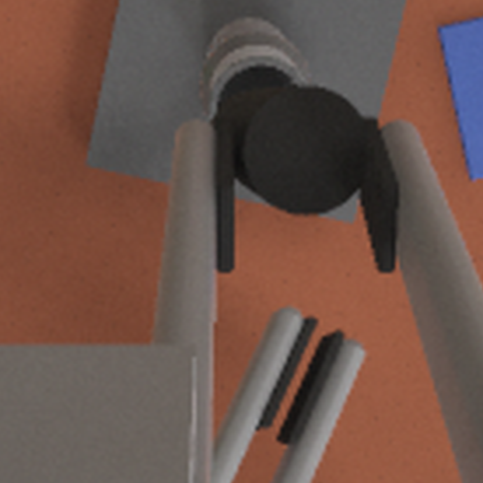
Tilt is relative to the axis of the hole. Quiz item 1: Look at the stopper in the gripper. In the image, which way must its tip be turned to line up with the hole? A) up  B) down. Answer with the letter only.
A

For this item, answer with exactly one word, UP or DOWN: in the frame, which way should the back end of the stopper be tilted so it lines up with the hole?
DOWN

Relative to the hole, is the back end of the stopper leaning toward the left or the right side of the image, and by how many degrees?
Toward the right side, 10 degrees

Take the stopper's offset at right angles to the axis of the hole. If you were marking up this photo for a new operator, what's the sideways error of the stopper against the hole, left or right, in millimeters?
Left, 2.0 mm

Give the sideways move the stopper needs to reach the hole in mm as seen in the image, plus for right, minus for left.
+2.0 mm

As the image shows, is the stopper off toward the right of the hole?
No
